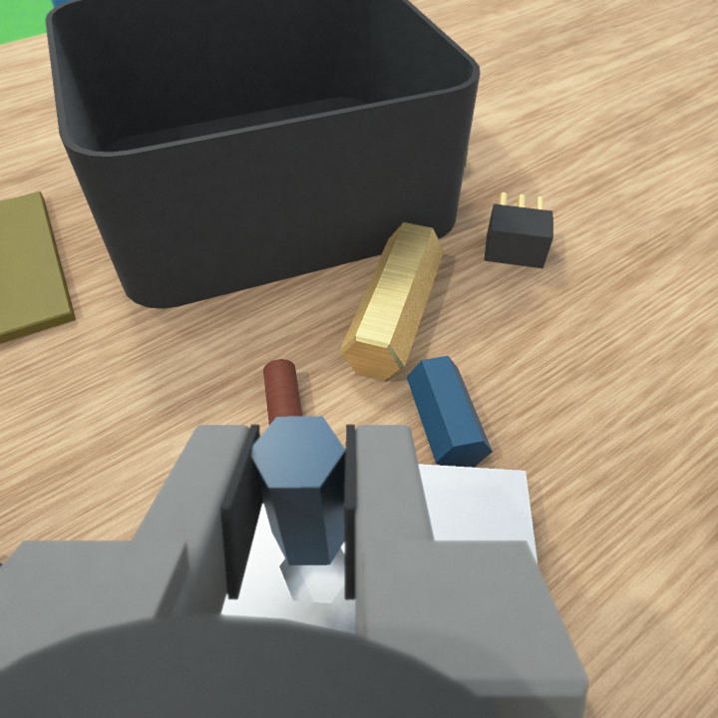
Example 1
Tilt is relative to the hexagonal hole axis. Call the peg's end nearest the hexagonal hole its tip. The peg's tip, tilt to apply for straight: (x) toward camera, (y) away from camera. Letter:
y

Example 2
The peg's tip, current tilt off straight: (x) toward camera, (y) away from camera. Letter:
x

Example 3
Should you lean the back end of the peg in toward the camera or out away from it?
toward

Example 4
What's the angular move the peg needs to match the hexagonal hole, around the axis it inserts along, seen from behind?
4 degrees clockwise
